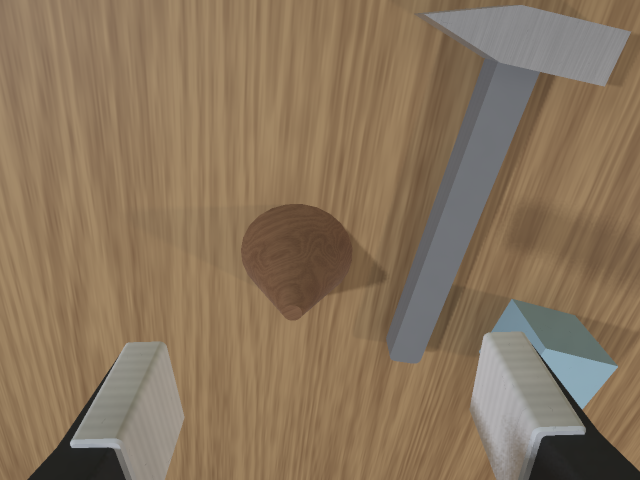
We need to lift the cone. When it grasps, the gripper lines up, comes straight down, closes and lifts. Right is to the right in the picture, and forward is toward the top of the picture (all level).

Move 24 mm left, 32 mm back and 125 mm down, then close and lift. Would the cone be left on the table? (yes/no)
yes

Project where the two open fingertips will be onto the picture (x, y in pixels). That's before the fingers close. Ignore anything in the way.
(208, 244) and (339, 240)

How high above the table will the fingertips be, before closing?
34 mm
